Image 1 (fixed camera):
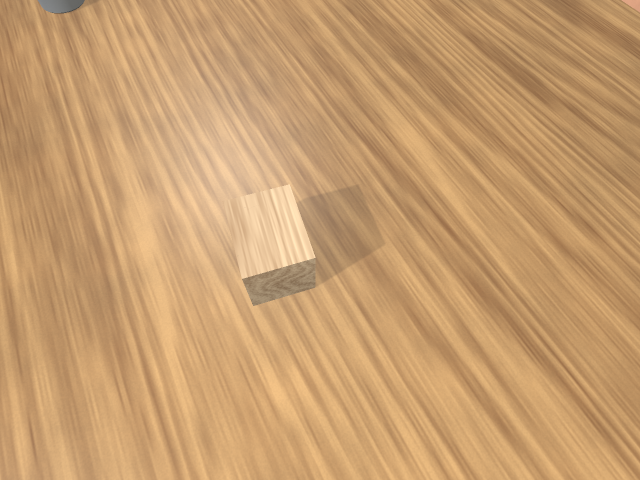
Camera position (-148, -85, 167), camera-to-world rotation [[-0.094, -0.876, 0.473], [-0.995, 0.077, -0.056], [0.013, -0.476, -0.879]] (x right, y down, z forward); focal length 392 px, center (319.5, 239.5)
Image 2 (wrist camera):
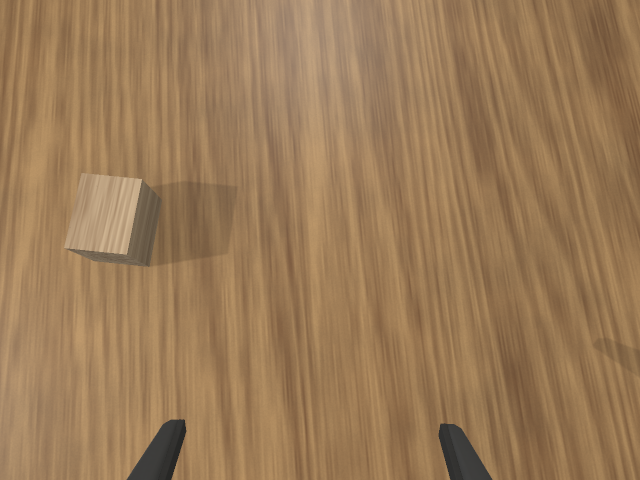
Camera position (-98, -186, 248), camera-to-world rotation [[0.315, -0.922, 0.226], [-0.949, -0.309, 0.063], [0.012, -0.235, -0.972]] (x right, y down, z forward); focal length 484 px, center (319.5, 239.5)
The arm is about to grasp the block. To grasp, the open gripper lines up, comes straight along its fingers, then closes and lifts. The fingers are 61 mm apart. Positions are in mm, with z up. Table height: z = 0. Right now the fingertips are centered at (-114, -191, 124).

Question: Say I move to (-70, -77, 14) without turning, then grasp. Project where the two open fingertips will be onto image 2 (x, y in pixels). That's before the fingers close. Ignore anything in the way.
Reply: (61, 229) and (184, 231)

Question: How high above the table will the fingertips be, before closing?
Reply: 14 mm

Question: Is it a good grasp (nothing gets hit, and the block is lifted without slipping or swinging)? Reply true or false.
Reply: true

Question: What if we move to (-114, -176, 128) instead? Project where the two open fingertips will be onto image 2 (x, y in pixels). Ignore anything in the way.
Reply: (120, 405) and (380, 409)

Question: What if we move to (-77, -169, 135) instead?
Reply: (148, 243) and (403, 248)

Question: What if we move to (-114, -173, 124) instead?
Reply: (117, 400) and (368, 404)

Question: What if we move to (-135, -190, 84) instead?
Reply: (189, 475) and (385, 478)

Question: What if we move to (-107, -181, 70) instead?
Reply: (206, 374) and (379, 377)

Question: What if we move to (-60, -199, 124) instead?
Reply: (290, 230) and (520, 234)
